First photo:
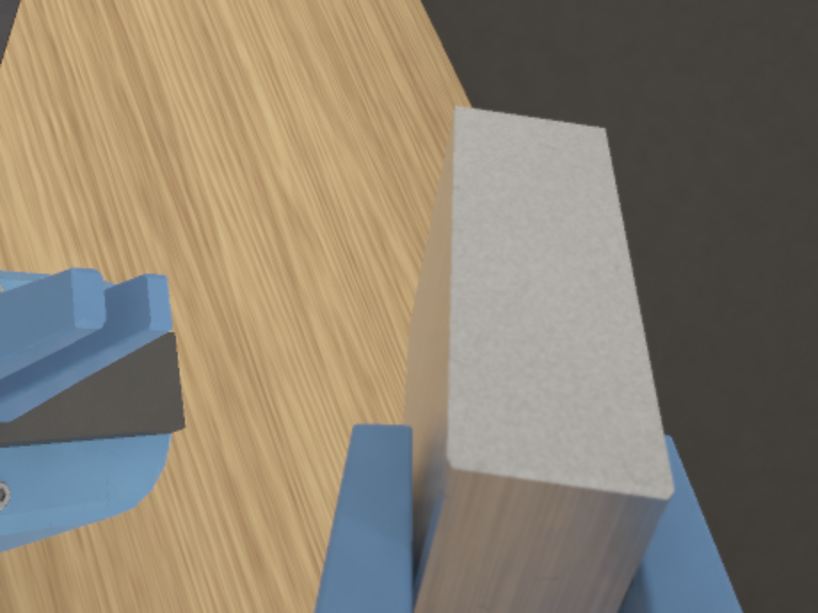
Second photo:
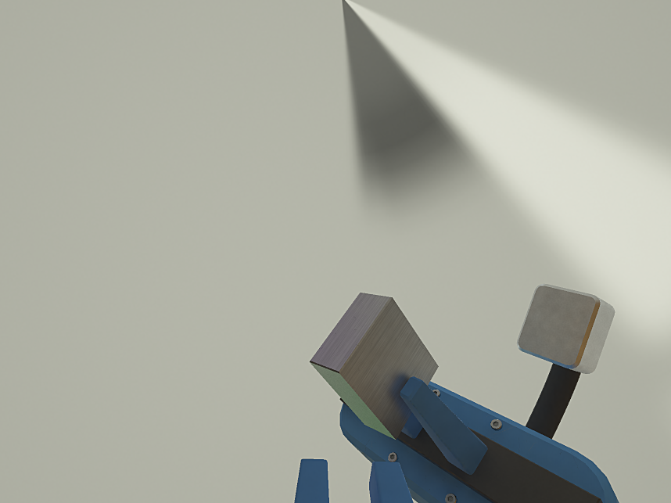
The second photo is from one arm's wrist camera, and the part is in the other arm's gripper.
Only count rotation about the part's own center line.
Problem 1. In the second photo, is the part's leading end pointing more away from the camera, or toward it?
toward

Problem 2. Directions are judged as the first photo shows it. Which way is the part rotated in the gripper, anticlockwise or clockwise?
clockwise

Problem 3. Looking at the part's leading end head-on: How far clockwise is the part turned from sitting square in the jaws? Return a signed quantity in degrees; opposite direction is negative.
-6

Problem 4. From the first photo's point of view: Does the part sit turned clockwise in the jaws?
yes

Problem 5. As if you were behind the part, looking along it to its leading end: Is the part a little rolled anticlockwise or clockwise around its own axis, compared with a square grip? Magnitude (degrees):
clockwise, 6°
